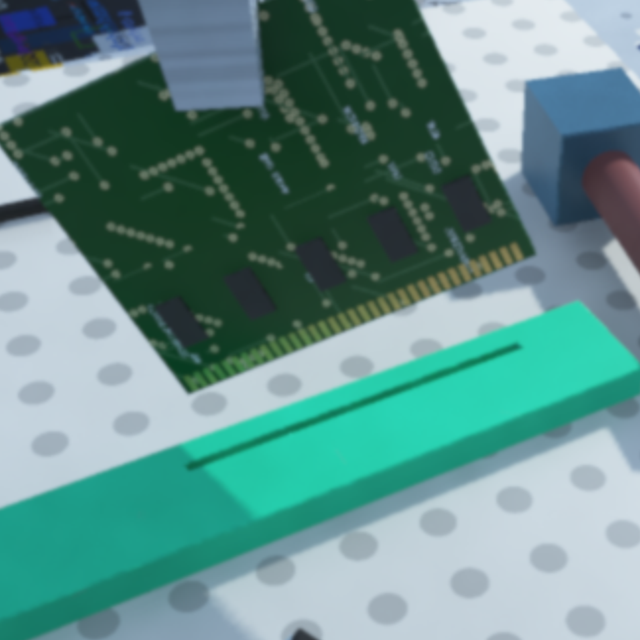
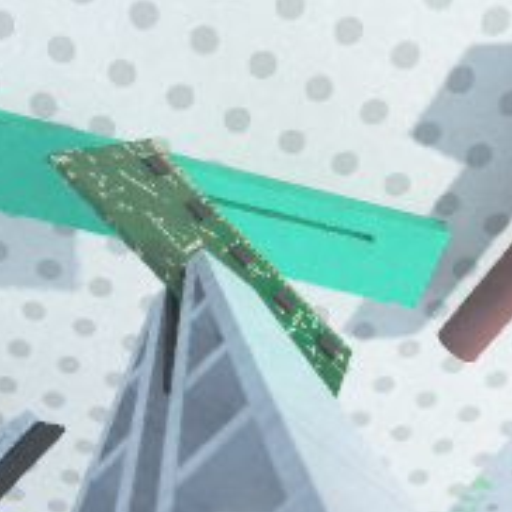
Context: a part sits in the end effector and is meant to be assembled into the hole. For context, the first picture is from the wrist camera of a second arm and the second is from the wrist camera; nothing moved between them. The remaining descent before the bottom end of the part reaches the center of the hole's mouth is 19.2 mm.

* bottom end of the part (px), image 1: (357, 325)
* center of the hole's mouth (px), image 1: (362, 402)
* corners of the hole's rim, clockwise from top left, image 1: (190, 461), (512, 343), (517, 349), (194, 468)
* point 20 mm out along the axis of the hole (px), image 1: (357, 322)
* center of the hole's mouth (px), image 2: (246, 208)
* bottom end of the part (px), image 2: (249, 246)
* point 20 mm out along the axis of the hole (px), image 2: (249, 248)
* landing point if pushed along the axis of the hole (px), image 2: (246, 208)
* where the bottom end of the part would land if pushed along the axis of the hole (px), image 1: (362, 402)
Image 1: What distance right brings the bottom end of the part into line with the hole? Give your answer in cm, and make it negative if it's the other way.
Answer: 0.00
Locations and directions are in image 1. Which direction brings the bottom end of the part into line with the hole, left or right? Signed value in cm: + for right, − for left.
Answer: 0.00
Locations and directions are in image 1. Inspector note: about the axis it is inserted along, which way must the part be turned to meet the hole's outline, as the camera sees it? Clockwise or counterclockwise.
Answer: counterclockwise
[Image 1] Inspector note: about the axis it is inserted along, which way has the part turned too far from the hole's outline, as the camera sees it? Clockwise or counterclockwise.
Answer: clockwise
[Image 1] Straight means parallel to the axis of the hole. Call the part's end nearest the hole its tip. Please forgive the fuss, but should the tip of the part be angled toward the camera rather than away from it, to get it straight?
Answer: No
